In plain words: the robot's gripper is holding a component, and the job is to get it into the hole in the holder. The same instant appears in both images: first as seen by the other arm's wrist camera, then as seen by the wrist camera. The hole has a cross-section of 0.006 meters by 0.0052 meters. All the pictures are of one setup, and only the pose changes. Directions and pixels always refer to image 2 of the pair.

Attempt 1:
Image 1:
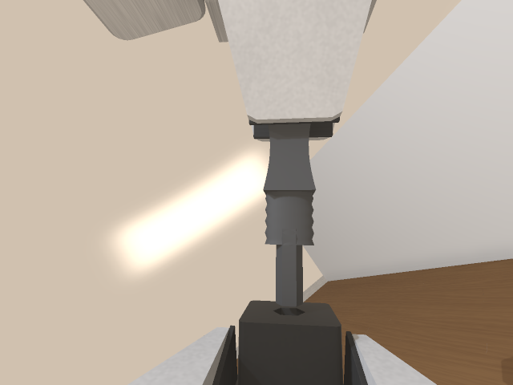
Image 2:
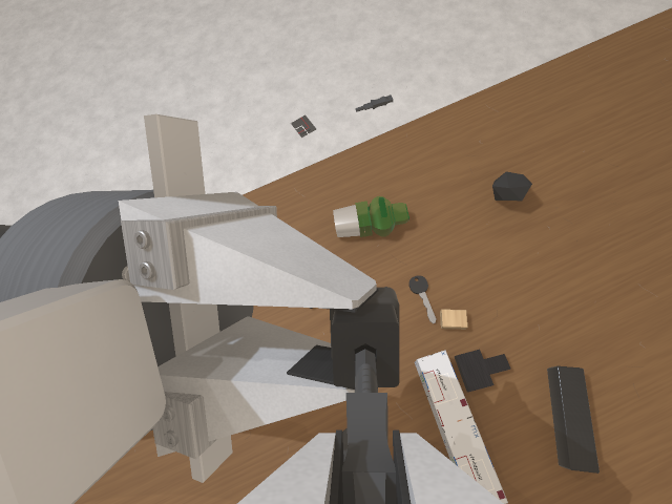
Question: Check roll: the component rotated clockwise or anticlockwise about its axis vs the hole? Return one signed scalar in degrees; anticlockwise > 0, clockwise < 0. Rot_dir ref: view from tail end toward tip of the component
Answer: 0
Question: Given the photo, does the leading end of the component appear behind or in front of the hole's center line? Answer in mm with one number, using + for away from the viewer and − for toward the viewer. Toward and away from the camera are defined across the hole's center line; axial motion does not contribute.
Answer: 0.0
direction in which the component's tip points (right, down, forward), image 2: [0.06, -0.21, 0.98]

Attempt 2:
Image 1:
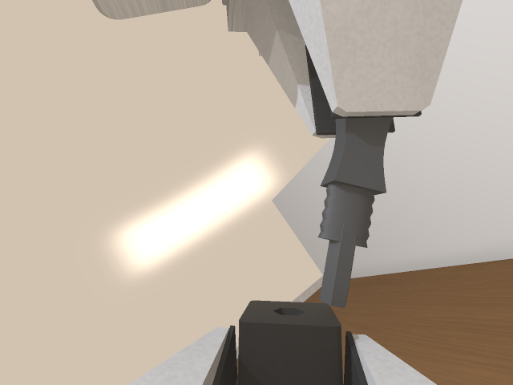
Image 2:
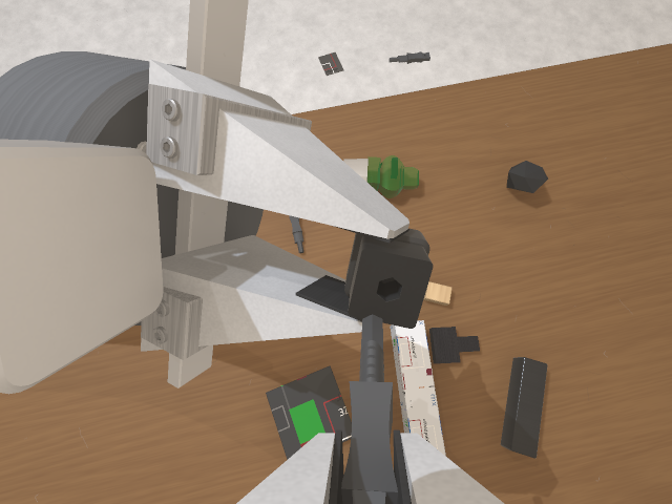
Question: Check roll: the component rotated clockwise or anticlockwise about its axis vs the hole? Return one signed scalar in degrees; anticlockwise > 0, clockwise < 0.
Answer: +14
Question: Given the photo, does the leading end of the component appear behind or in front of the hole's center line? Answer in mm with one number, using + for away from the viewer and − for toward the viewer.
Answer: +6.8
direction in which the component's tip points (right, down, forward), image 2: [0.10, -0.47, 0.88]

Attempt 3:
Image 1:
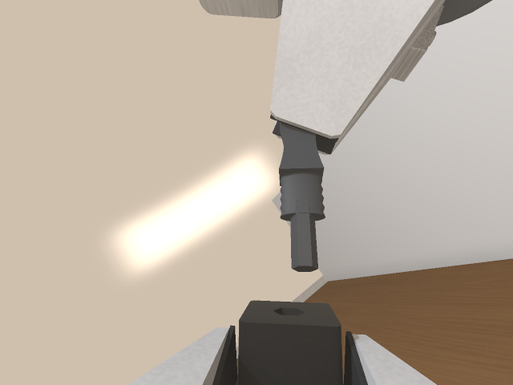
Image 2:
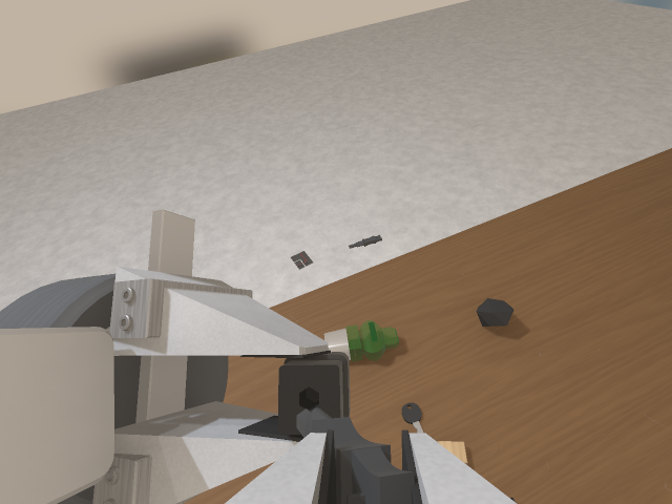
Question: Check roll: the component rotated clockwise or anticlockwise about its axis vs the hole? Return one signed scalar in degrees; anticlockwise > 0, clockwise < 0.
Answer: 0
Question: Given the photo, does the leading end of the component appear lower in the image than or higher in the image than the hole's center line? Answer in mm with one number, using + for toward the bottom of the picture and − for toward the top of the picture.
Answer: +3.1
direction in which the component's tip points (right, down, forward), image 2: [-0.29, 0.20, 0.94]

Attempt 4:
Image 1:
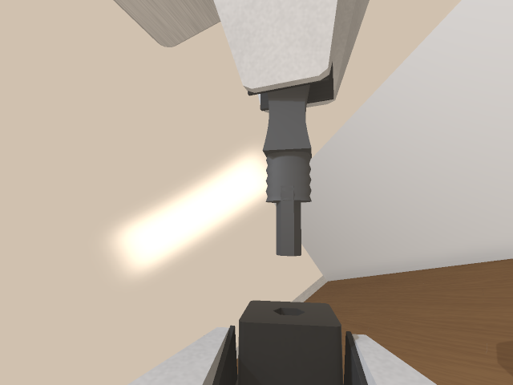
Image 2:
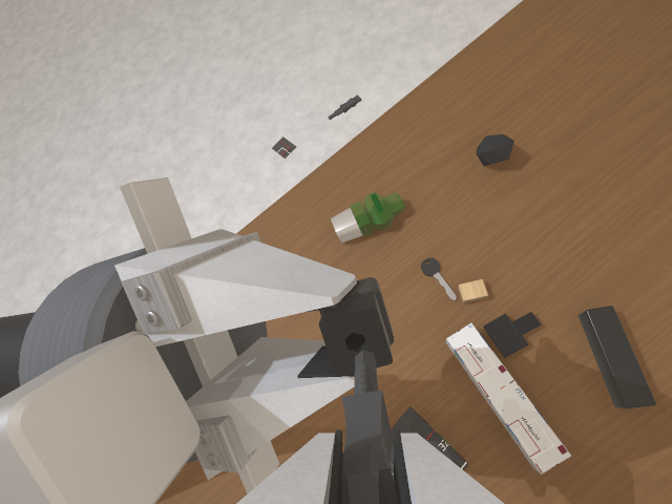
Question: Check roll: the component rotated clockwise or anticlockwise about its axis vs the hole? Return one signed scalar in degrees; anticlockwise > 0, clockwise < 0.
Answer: -5
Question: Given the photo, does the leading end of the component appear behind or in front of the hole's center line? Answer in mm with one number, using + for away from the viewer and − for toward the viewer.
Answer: -0.7
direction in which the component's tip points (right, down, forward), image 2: [0.06, -0.20, 0.98]

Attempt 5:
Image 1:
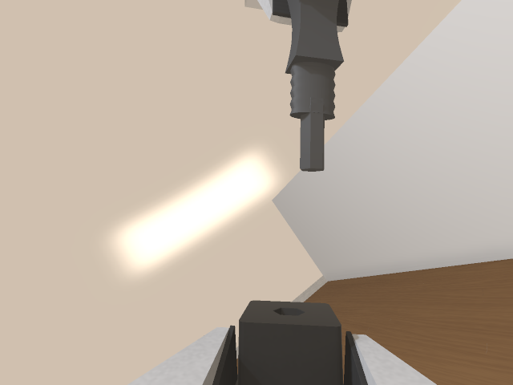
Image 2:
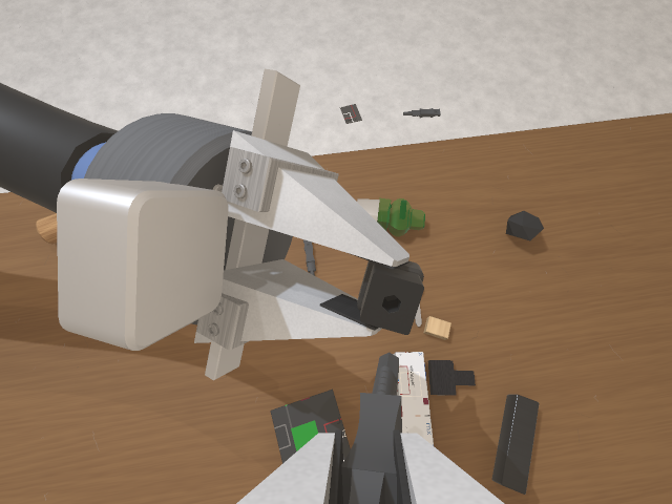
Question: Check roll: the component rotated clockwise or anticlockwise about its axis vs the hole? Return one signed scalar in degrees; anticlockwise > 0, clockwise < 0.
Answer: +17
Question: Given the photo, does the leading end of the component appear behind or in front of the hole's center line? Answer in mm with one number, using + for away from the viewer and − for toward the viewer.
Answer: +4.4
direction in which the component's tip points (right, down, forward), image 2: [0.21, -0.19, 0.96]
